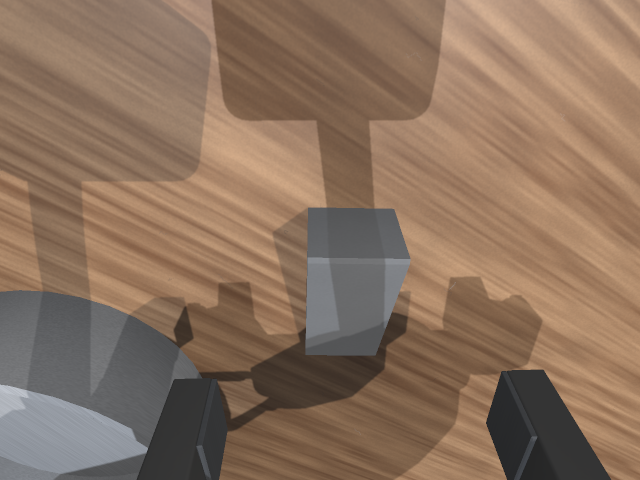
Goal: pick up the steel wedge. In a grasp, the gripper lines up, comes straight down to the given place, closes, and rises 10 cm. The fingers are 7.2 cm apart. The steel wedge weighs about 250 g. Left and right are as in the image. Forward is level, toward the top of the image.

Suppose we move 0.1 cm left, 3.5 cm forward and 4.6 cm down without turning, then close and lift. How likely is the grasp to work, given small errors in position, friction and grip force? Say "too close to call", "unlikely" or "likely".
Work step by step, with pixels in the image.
Open fingertips: [229, 206] and [461, 201]
Their height above the table: 0.9 cm
Way in: clear.
The fingers overlap it by 2.0 cm from their tips.
Width at the pads: 2.8 cm
Once gripped, the pads press on it head-on.
Weight: about 250 g
Center of mass: [348, 284], 2.4 cm horizontally from the middle of where it's gripped
The pads can hold that.
Answer: likely
